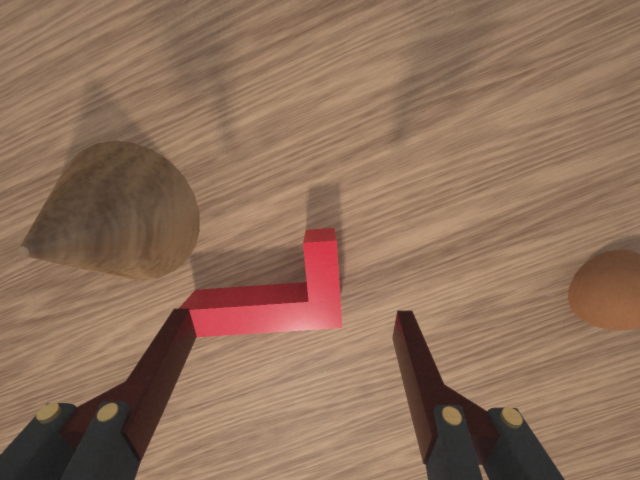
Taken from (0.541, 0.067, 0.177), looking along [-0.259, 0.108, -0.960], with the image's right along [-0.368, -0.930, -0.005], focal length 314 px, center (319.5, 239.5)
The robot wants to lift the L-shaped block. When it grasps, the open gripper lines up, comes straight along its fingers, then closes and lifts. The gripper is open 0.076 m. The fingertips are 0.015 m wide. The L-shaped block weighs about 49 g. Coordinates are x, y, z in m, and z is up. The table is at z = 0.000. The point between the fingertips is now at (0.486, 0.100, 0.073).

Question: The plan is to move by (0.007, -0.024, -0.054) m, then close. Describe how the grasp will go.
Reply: It's held firmly, and lifts cleanly.
